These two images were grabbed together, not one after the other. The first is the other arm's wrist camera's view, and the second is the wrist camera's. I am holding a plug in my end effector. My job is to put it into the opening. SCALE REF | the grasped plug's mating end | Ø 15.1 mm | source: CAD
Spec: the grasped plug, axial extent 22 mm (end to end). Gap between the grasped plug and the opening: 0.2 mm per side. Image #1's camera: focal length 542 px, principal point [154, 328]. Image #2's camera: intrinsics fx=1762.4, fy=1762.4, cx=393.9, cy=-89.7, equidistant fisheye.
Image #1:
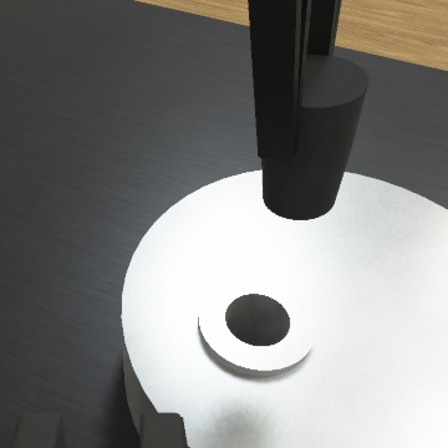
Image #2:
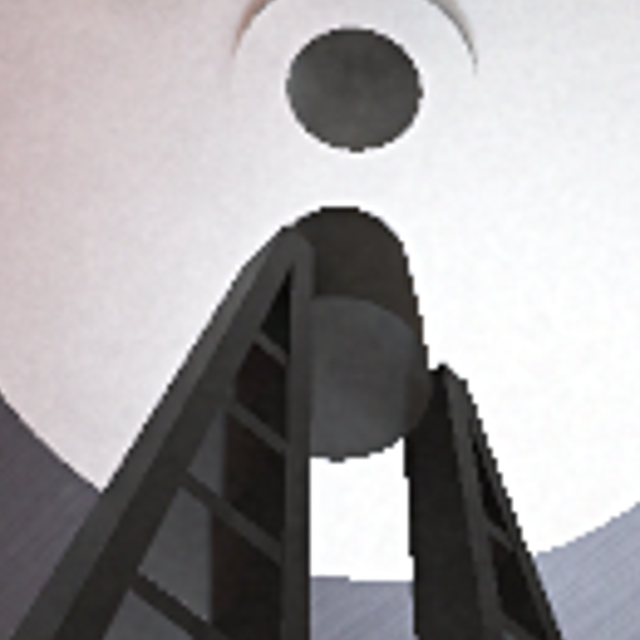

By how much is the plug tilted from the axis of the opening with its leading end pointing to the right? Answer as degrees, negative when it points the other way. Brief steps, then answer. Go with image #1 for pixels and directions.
Leading end at [298, 196]
20 mm back along its center line: [312, 95]
If it were straight, that would be at [329, 98]
The difference has a component of 17.2 px to the left
At about 6.47 px/mm, that's 17.2 / 6.47 = 2.7 mm
Its back end leans asin(2.7 / 20) = 8° that way, so its leading end points to the right
So: 8
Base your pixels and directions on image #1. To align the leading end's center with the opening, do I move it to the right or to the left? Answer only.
Left
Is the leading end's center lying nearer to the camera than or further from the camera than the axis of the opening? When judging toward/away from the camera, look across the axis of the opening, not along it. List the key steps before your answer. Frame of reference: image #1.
Image #1: leading end at [298, 196], opening at [257, 319]
Image #2: leading end at [339, 268], opening at [354, 90]
Let g be the gap along the axis, d the offset away from image #1's camera, and s the offset to the right in image #1
s ≈ 0.6 mm
In image #1 it looks 24.0 mm out along the axis: 0.61 g + 0.79 d = 24.0
In image #2 it looks 2.7 mm across the axis (right is positive): 0.9 d - 0.44 s = 2.7
Solving: g = 35.1 mm, d = 3.3 mm
So: Further
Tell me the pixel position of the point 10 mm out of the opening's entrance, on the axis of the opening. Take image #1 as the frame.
[265, 292]
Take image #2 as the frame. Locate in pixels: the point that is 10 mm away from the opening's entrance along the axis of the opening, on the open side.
[344, 129]
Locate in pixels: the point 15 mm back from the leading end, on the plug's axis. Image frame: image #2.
[337, 340]
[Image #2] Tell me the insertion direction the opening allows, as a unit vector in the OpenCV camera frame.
[0.08, -0.32, 0.94]
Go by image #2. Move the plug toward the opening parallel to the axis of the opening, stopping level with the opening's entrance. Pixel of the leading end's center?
[373, 111]
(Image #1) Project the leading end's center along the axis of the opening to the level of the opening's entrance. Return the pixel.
[263, 309]
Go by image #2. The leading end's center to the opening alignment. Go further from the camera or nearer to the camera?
Nearer
